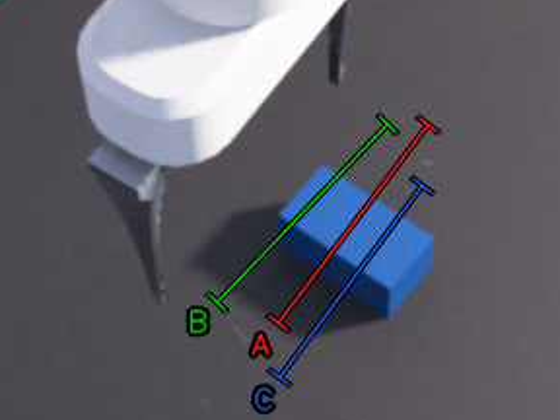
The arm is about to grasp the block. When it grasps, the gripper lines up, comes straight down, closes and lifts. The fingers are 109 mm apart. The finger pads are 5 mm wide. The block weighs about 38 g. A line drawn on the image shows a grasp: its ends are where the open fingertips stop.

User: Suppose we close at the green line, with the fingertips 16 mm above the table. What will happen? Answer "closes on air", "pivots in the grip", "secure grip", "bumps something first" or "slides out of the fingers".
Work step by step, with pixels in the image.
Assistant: Open fingertips: [217, 302] and [387, 124]
Way in: clear.
The fingers overlap it by 10 mm from their tips.
Width at the pads: 29 mm
Once gripped, the pads press on it about 5° from head-on.
Weight: about 38 g
Center of mass: [355, 241], 24 mm horizontally from the middle of where it's gripped
The pads can hold that.
Answer: secure grip
